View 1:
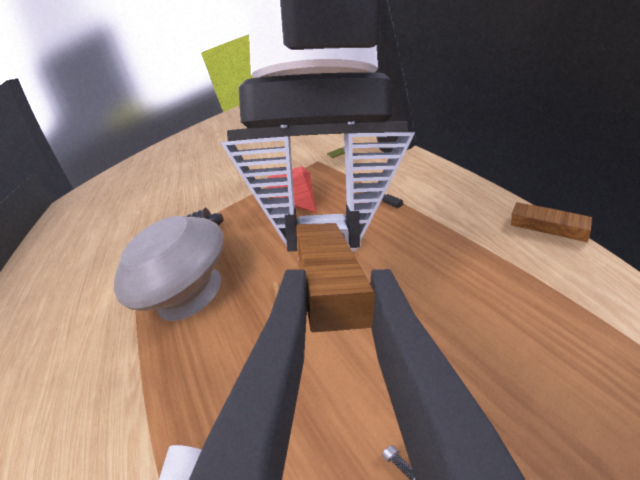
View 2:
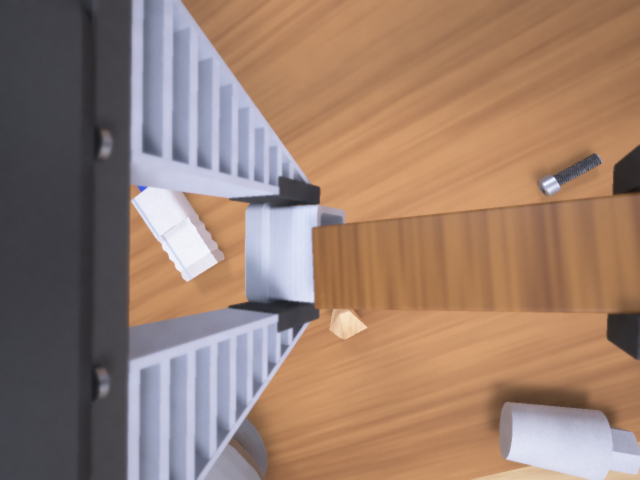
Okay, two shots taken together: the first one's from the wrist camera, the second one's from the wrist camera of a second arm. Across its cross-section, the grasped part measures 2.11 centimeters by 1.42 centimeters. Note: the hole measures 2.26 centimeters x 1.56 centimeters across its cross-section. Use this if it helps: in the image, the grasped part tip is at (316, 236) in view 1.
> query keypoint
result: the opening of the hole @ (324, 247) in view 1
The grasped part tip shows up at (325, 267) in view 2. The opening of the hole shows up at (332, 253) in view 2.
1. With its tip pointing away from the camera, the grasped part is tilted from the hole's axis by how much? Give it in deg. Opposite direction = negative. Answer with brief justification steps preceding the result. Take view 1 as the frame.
Tip at (316, 236)
50 mm back along its center line: (330, 277)
If it were straight, that would be at (320, 281)
The difference has a component of 2.8 px toward the camera
At about 2.24 px/mm, that's 2.8 / 2.24 = 1.2 mm
Its tail end leans asin(1.2 / 50) = 1° that way, so its tip points away from the camera
=> 1
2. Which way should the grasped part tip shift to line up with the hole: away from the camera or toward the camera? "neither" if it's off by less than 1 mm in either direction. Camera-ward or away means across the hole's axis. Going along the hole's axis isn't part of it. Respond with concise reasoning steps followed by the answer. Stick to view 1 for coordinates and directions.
View 1: tip at (316, 236), hole at (324, 247)
View 2: tip at (325, 267), hole at (332, 253)
Let g be the gap along the axis, d the offset away from view 1's camera, and s the offset to the right in view 1
s ≈ -3.2 mm
In view 1 it looks -6.2 mm out along the axis: 0.39 g + 0.92 d + 0.02 s = -6.2
In view 2 it looks -1.8 mm out along the axis: 0.91 g + 0.42 d - 0.04 s = -1.8
Solving: g = 1.2 mm, d = -7.2 mm
=> Away
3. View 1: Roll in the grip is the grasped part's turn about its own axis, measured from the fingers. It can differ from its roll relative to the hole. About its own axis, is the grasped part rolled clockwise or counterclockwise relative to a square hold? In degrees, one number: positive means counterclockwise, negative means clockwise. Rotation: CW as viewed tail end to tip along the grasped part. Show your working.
Across its tip, its midline runs from (296, 237) to (336, 235)
Square in the fingers, that would run from (296, 237) to (336, 235)
So it's rolled about 0°
=> 0
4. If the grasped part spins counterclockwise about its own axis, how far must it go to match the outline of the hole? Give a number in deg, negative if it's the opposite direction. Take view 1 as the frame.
3
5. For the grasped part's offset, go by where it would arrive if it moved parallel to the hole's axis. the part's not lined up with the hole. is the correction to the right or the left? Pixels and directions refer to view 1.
to the right
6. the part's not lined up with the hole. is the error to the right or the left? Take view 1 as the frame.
to the left
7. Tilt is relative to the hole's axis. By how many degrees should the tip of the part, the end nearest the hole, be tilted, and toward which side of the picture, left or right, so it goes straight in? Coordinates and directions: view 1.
5° to the right
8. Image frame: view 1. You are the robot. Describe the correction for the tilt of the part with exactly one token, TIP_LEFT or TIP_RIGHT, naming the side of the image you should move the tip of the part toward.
TIP_RIGHT
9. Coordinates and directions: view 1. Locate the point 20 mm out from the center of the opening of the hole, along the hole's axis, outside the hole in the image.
(326, 263)
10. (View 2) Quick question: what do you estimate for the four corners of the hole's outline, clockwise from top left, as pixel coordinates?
(320, 212), (343, 216), (342, 289), (319, 295)
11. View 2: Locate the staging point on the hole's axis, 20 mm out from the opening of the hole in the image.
(400, 254)
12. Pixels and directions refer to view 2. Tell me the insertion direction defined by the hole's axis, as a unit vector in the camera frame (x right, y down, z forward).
[-0.89, 0.00, 0.45]
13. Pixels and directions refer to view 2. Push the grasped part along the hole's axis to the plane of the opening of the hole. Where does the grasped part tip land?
(321, 267)
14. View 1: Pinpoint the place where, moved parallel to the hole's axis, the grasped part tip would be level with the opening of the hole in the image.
(316, 235)
